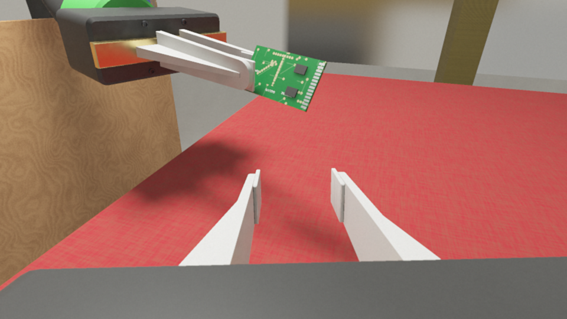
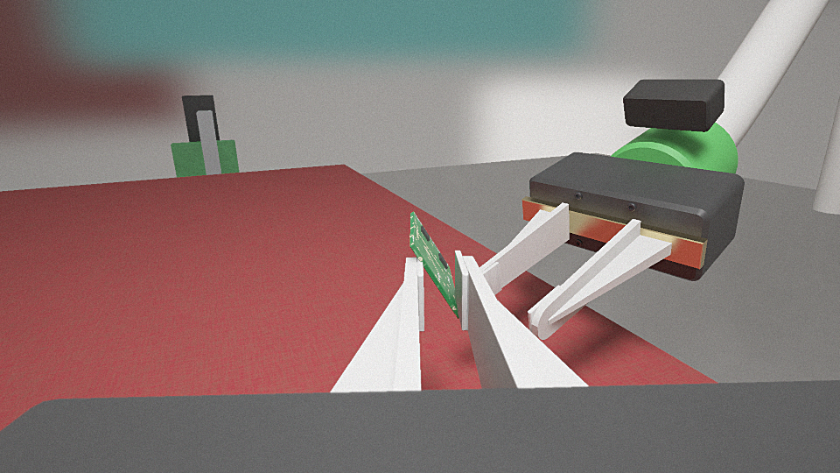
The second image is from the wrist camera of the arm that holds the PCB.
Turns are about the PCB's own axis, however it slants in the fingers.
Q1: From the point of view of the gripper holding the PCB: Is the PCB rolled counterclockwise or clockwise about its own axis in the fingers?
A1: Counterclockwise

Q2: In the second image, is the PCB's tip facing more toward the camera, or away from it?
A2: Away

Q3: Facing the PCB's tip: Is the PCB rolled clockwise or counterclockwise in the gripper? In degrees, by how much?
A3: Clockwise, 31°
